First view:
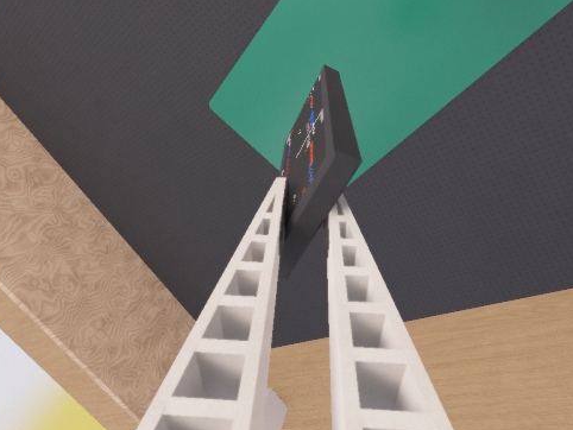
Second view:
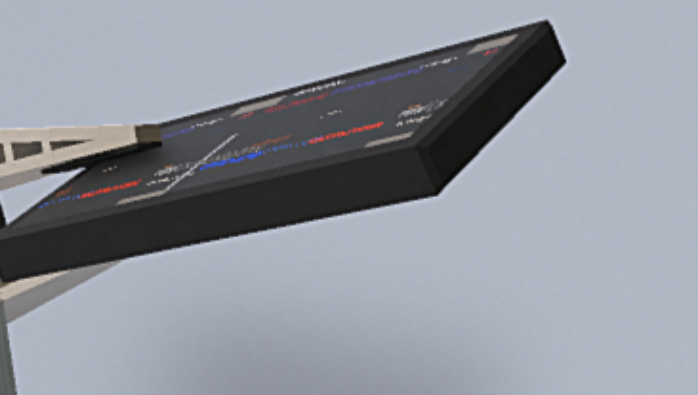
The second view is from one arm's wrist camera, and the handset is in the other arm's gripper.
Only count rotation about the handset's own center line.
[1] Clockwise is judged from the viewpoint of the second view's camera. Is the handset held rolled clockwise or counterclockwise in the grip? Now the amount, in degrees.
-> Counterclockwise, 24°

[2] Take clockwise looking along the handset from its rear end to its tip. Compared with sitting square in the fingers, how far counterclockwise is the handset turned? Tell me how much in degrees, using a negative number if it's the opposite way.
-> -24

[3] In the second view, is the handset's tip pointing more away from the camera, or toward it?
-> Toward

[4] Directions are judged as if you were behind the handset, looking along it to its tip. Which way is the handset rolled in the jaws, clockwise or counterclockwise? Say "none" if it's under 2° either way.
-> Clockwise
